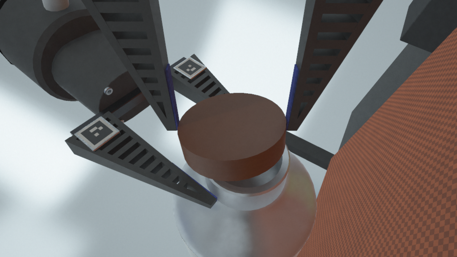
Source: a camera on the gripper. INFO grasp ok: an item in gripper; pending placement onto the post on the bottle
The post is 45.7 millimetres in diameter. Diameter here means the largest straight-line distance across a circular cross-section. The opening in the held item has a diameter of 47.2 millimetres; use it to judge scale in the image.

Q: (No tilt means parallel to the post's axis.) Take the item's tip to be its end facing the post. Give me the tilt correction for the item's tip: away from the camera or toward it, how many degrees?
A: Away from the camera, 11°

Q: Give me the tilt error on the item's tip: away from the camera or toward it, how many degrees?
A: Toward the camera, 11°

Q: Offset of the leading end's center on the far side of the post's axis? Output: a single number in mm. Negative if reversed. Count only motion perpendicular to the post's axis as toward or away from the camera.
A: 0.4

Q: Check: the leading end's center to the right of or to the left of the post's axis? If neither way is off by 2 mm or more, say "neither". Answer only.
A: Left

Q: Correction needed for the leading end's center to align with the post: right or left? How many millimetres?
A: 6.4 mm right

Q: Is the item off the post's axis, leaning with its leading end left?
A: No

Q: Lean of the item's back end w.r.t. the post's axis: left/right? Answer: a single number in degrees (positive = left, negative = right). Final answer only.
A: 5
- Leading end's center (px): (233, 141)
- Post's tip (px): (246, 154)
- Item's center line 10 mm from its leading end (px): (231, 125)
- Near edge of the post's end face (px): (246, 193)
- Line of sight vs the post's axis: 34°
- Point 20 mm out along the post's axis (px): (247, 130)
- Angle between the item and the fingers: 7°
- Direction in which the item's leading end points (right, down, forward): [0.09, 0.78, 0.62]
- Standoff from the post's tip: 10.5 mm
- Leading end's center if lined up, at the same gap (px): (246, 142)
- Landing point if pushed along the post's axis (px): (233, 153)
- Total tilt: 12°
